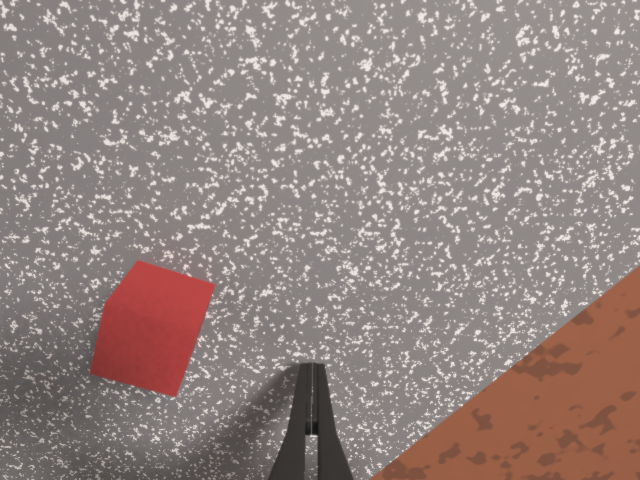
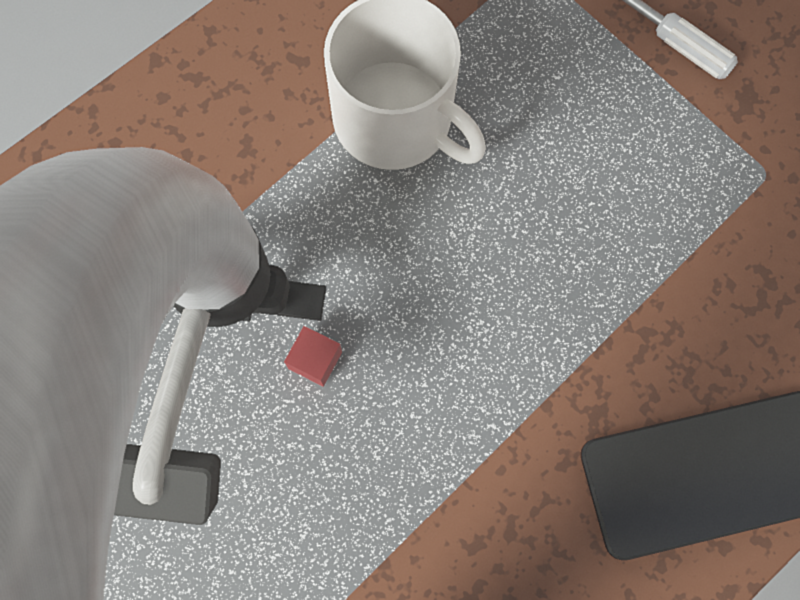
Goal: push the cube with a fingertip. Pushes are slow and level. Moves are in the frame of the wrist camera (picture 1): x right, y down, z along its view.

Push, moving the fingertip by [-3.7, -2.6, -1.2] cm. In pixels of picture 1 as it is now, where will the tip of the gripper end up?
[199, 301]

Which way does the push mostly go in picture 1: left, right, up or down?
left

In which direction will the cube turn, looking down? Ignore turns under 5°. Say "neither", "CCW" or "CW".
CCW

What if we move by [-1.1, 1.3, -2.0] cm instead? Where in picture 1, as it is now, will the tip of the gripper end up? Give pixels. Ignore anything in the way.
[275, 427]

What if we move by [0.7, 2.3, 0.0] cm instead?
[332, 433]

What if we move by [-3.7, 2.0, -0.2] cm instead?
[205, 428]

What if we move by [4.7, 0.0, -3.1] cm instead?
[471, 398]

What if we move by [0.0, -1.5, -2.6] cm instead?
[310, 342]
